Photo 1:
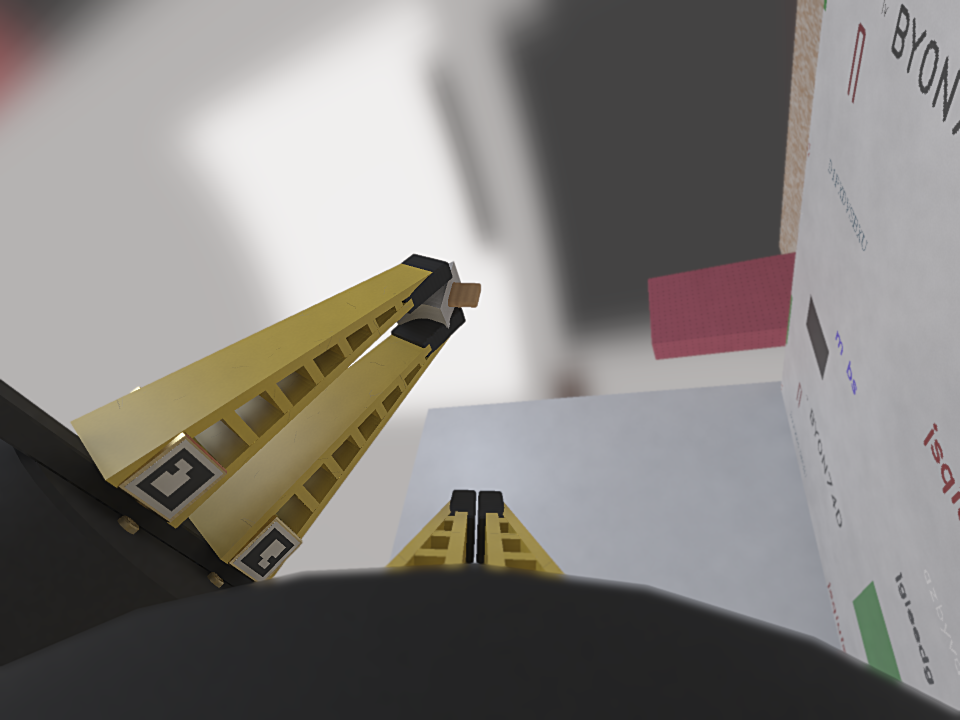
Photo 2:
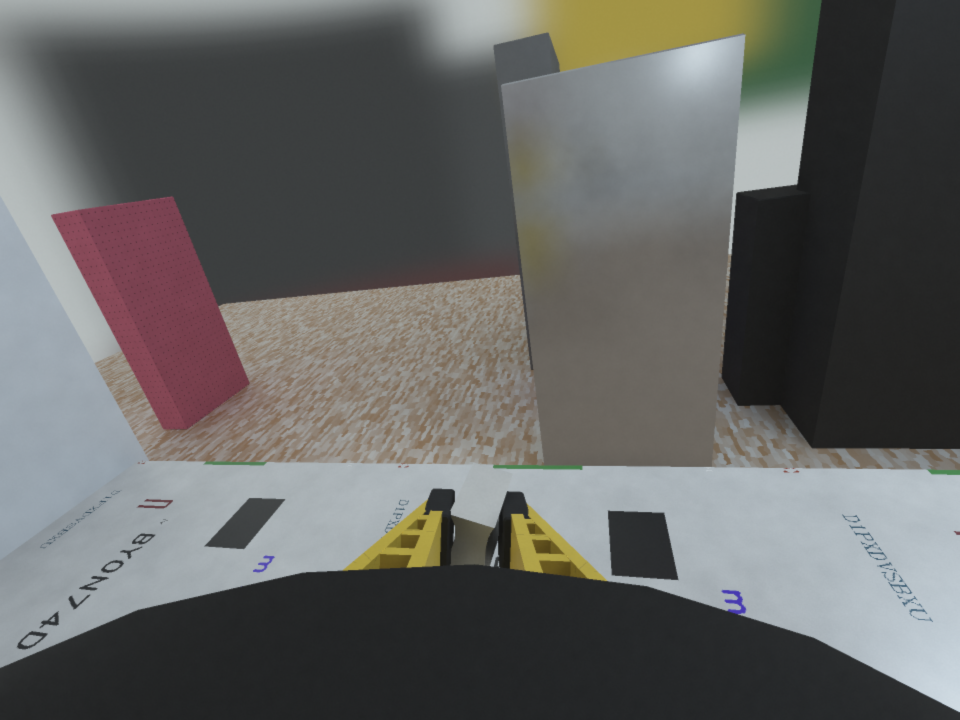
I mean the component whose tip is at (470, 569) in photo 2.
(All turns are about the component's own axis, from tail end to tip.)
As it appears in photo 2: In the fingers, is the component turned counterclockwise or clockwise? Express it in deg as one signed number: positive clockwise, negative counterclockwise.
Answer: 15

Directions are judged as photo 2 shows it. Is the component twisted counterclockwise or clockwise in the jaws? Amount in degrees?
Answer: 15° clockwise
